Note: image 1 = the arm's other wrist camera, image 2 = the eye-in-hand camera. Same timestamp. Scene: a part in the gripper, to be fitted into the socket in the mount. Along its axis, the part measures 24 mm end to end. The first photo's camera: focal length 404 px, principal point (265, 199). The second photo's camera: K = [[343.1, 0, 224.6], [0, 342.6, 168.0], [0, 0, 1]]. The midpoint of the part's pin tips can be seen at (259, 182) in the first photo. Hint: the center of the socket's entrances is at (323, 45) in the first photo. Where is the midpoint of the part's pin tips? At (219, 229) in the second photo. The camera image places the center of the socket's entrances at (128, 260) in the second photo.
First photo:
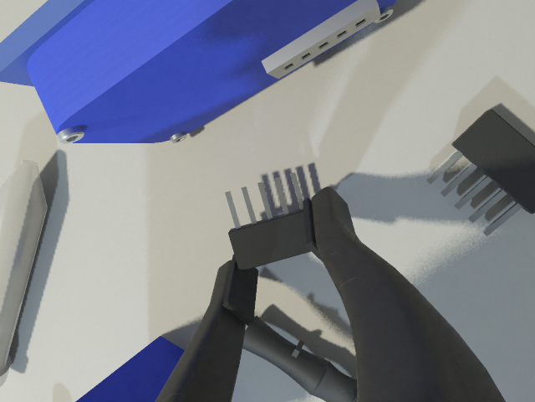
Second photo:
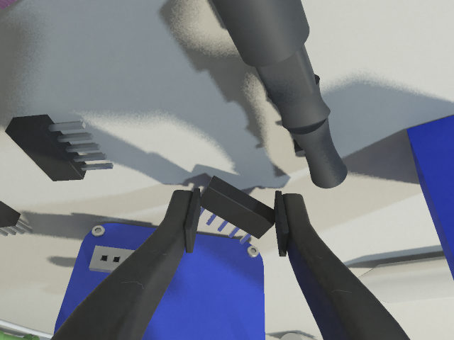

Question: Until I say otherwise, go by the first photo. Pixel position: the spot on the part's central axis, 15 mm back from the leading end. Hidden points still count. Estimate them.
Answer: (273, 230)

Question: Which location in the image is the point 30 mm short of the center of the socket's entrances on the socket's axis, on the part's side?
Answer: (375, 153)

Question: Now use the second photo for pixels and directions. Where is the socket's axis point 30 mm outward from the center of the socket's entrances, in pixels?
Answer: (126, 229)

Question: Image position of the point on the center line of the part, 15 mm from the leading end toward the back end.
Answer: (234, 211)

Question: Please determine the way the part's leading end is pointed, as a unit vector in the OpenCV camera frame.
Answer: [-0.37, 0.57, 0.73]

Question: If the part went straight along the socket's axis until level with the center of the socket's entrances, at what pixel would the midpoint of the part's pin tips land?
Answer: (210, 252)

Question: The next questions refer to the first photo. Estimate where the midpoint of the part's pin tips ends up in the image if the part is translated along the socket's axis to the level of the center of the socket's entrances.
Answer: (227, 113)

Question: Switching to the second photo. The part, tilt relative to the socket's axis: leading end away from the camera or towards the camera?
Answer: towards

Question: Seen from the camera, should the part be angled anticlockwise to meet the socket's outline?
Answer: Yes

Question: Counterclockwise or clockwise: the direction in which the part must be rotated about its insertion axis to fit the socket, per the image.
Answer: counterclockwise

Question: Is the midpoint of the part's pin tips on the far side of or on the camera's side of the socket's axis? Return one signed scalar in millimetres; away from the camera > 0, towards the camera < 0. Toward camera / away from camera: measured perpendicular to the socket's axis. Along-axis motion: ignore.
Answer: 9.5

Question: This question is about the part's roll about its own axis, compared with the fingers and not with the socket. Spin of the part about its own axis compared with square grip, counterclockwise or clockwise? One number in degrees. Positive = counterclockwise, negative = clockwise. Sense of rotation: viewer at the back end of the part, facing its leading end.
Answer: -18

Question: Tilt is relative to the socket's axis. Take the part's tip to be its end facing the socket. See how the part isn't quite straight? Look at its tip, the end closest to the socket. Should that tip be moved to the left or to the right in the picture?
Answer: Right

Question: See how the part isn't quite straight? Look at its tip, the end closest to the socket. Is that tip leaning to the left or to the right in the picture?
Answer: Left
